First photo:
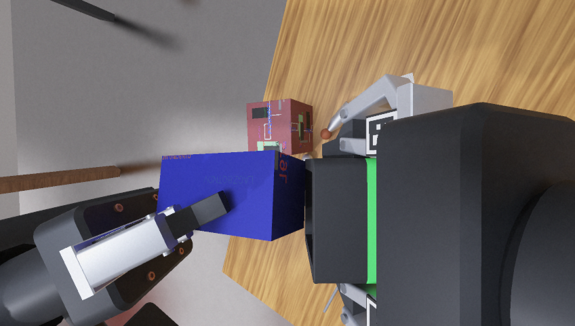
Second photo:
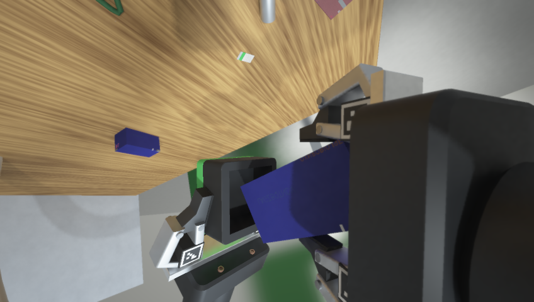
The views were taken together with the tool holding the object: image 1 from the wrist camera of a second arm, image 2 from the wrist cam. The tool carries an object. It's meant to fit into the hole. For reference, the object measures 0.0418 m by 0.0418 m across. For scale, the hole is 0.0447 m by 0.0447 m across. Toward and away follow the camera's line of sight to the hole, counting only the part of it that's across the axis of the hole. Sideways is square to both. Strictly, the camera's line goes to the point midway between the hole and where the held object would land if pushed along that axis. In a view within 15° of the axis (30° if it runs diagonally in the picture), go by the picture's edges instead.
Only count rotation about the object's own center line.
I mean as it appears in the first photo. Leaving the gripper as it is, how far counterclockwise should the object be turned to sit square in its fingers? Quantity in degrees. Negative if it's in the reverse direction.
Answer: +8
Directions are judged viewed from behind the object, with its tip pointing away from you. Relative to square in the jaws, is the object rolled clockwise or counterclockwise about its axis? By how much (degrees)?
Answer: Counterclockwise, 8 degrees
